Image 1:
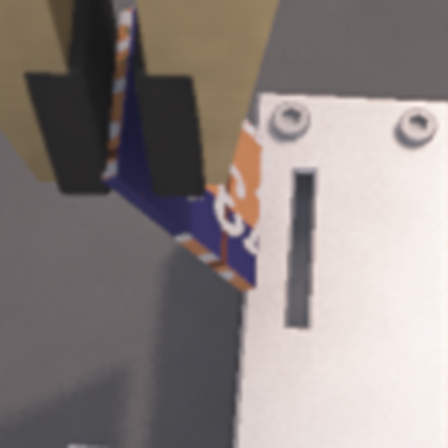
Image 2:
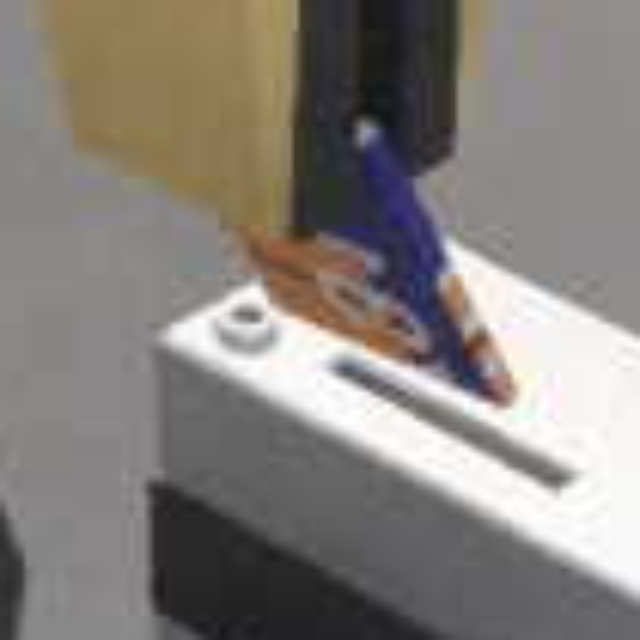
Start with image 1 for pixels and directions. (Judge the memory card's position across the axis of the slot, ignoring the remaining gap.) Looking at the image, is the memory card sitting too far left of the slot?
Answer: Yes

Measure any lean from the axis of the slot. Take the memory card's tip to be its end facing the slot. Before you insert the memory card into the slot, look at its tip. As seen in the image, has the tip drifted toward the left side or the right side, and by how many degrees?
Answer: The right side, 30 degrees

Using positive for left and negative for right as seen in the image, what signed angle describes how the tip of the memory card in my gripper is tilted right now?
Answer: -30°

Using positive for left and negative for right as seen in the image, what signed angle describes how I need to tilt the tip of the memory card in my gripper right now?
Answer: 30°

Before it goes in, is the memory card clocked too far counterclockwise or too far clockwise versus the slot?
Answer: counterclockwise

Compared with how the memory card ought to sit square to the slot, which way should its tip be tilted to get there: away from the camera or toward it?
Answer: Away from the camera
